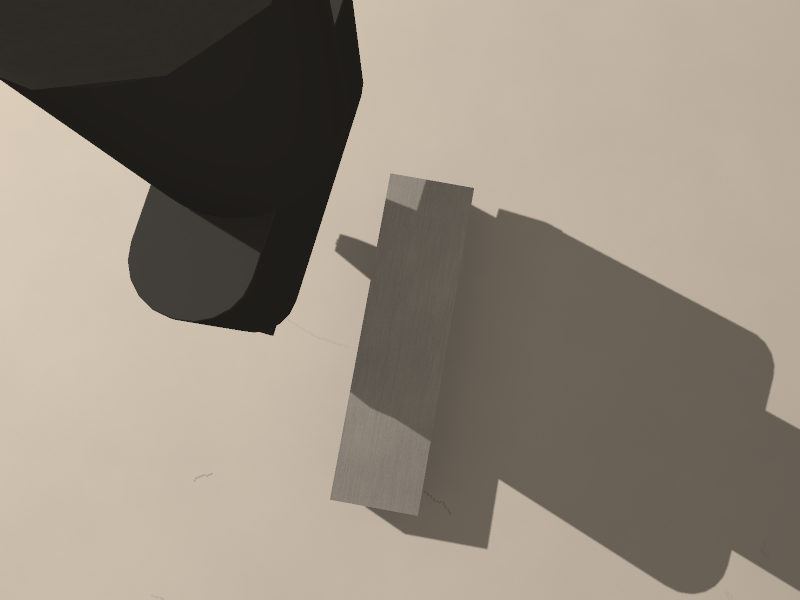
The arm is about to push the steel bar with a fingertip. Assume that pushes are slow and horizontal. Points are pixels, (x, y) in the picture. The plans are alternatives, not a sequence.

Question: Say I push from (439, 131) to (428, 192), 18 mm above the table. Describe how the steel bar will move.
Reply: It slides along with almost no turn.

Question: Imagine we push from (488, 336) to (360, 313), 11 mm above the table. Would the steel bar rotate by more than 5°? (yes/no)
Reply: yes

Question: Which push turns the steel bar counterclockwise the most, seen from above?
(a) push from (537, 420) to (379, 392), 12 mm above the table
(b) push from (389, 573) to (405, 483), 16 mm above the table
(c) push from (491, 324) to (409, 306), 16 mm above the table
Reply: (c)

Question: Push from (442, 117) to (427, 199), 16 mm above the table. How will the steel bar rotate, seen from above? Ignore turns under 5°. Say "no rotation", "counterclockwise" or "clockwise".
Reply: no rotation

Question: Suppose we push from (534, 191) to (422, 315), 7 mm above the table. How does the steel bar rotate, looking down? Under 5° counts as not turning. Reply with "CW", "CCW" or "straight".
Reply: CCW

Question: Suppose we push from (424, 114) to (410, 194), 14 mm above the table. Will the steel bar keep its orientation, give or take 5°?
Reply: Yes.

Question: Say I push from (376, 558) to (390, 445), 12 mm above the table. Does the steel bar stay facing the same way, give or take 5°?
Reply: Yes
